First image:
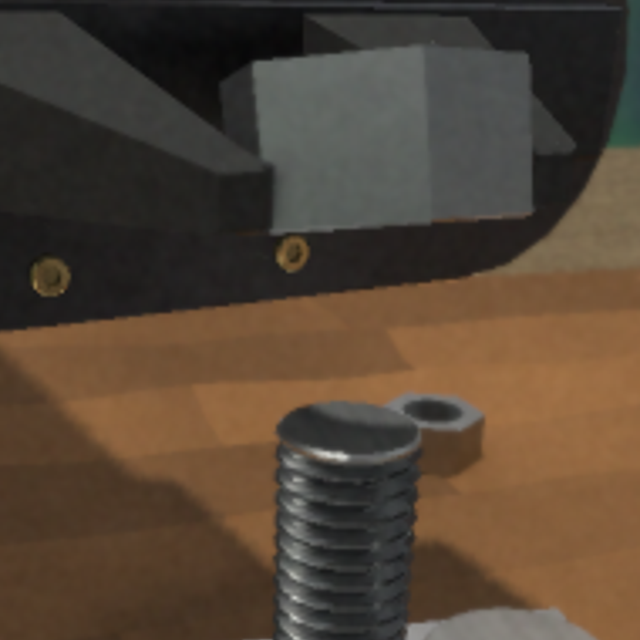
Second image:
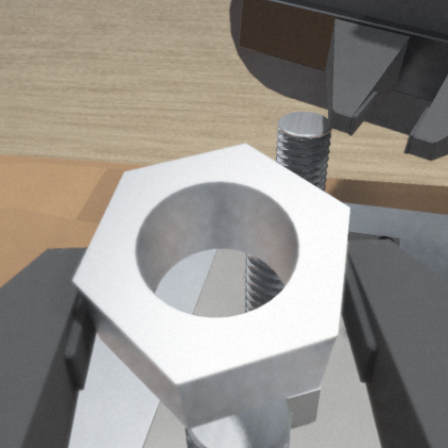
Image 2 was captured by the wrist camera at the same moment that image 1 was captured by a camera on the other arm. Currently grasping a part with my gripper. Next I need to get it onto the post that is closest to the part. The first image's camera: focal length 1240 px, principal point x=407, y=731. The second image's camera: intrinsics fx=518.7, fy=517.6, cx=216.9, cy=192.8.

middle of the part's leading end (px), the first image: x=380, y=226
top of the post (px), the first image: x=350, y=426
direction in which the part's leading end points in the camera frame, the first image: [0.06, 0.92, 0.38]
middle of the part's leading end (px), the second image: x=220, y=306
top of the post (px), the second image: x=237, y=407
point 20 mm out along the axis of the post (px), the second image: x=237, y=311
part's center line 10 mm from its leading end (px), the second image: x=218, y=261
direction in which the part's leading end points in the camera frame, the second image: [0.03, 0.64, 0.76]
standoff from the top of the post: 20.3 mm
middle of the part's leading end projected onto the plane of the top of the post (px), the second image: x=223, y=404
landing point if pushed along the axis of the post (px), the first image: x=369, y=425
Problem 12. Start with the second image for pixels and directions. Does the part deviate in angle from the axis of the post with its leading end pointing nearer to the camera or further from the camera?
further
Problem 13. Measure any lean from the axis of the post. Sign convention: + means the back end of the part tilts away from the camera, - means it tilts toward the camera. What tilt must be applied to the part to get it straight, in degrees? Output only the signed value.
+15
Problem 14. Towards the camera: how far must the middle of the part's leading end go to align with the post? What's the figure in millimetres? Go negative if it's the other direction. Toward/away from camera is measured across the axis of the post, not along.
0.6
